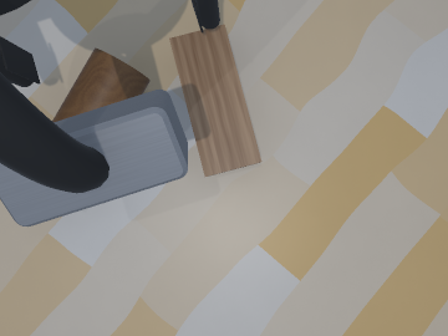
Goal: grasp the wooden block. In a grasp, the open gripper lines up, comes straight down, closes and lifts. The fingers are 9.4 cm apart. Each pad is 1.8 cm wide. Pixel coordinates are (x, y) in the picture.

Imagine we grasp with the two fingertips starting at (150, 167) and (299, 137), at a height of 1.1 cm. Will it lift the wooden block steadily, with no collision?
Yes
